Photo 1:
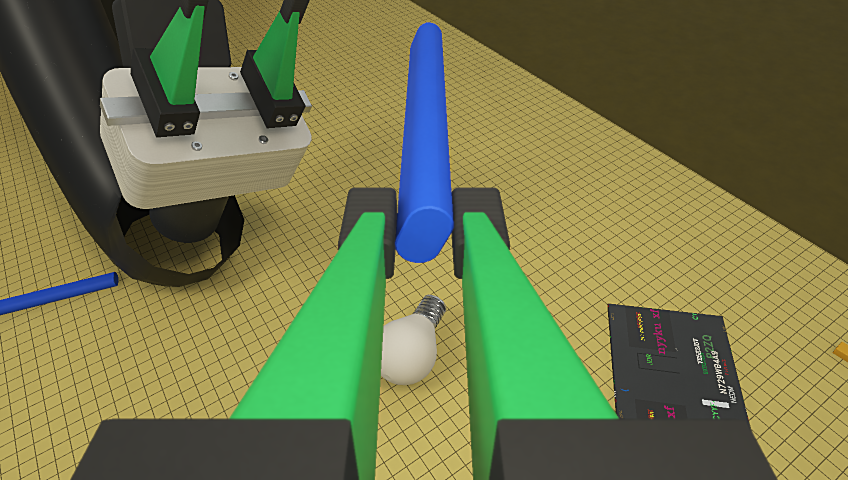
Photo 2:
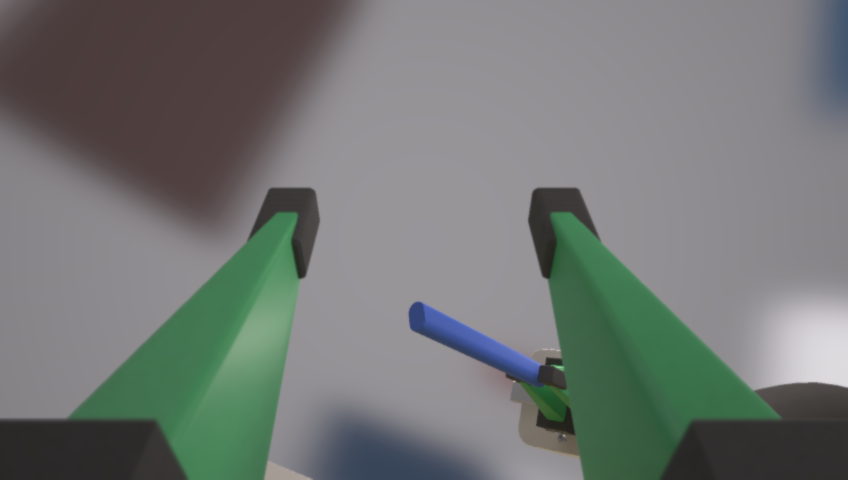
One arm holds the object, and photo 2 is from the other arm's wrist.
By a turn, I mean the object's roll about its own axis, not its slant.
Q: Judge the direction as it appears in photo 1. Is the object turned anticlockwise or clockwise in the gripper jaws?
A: clockwise
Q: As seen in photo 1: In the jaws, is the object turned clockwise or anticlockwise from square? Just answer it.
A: clockwise
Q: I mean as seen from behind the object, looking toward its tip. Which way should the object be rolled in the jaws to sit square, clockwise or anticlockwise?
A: anticlockwise
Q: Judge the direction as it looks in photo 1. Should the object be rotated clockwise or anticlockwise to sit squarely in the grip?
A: anticlockwise
